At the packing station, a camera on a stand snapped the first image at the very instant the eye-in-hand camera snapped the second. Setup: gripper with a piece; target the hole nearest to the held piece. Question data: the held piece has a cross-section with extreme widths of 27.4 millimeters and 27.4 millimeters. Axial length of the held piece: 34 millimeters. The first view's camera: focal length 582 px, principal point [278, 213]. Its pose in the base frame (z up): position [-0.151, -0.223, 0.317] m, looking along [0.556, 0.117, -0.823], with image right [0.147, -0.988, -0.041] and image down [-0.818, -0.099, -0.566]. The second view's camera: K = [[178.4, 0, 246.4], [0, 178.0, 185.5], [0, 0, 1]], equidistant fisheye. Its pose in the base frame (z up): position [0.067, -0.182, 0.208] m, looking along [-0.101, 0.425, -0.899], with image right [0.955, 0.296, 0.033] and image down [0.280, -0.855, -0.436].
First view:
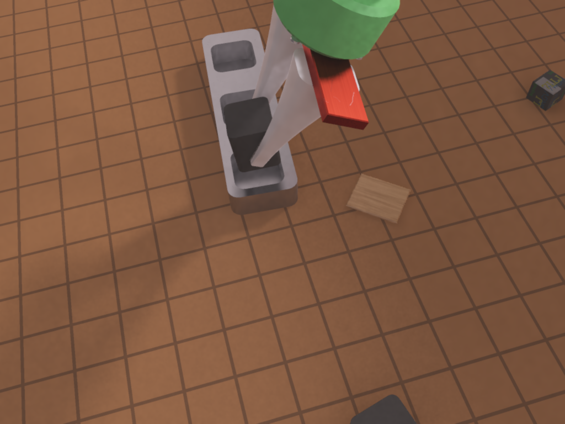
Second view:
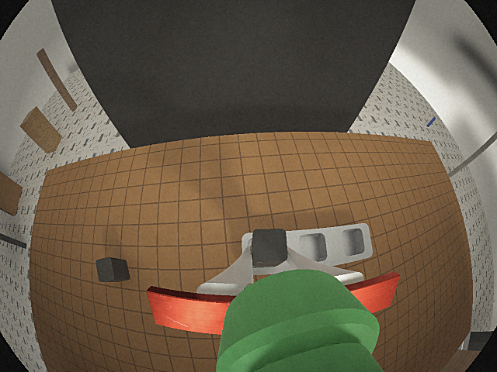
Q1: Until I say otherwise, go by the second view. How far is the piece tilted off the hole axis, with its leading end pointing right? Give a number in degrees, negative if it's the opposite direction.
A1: 1.9

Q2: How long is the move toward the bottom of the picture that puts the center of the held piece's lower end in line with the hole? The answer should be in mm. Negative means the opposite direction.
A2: -1

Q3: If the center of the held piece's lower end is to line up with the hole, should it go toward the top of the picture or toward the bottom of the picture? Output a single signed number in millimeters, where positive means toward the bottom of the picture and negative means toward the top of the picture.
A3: -1

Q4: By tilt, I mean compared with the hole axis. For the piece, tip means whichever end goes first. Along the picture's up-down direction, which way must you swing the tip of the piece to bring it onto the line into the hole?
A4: Upward

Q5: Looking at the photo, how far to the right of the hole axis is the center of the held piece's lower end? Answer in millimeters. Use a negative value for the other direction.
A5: 0

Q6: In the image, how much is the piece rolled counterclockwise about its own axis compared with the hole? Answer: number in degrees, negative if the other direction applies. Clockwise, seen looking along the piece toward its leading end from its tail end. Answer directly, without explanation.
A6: -2.0
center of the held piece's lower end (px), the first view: [257, 152]
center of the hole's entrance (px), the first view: [257, 166]
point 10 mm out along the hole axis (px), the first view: [255, 157]
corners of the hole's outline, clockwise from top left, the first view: [229, 152], [276, 144], [286, 181], [236, 190]
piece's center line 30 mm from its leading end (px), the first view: [249, 121]
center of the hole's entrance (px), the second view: [263, 252]
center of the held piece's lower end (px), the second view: [265, 252]
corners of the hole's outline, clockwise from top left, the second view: [247, 237], [277, 236], [279, 266], [248, 268]
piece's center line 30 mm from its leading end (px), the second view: [269, 246]
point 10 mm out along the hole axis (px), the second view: [264, 251]
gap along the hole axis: 14 mm
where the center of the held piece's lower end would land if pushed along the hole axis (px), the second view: [264, 253]
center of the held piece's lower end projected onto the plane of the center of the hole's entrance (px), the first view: [259, 166]

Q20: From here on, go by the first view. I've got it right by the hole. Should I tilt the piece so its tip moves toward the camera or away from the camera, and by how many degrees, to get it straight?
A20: Tip toward the camera, 2.2°

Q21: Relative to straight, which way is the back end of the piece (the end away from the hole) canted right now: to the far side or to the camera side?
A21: Camera side
